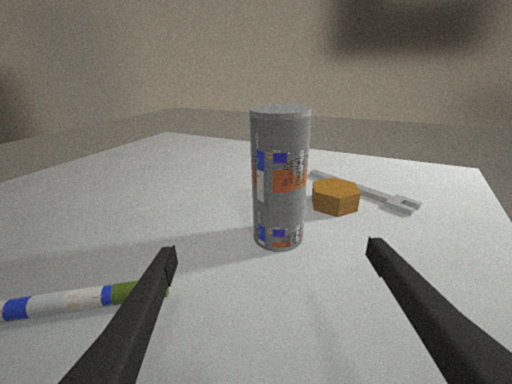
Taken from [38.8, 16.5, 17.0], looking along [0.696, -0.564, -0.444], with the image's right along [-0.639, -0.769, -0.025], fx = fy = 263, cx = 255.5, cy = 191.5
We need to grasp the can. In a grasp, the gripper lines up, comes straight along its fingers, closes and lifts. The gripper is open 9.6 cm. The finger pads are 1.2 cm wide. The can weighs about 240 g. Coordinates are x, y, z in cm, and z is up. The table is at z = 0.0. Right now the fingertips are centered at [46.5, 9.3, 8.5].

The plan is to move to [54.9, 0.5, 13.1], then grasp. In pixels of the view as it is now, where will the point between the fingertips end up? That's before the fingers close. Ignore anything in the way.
[281, 113]

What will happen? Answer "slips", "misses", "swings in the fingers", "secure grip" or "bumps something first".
secure grip
